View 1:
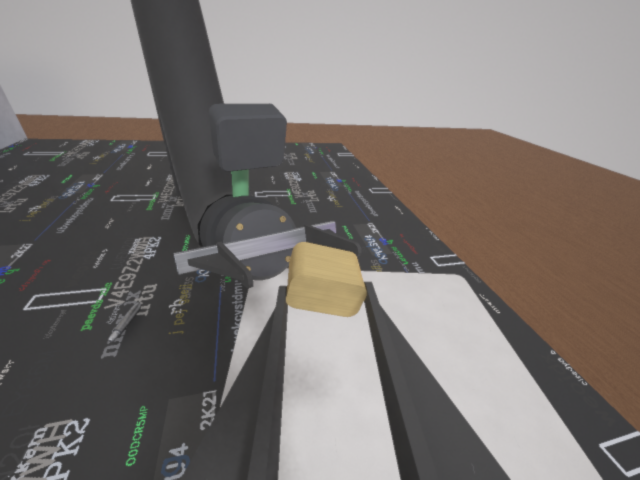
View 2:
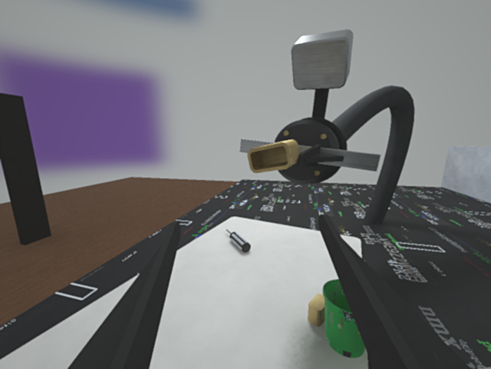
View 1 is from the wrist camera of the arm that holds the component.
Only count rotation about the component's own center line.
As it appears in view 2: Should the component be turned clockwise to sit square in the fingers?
Yes
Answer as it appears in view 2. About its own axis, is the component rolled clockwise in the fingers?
No
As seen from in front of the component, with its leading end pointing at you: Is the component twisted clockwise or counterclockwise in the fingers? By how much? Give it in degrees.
17.7° counterclockwise
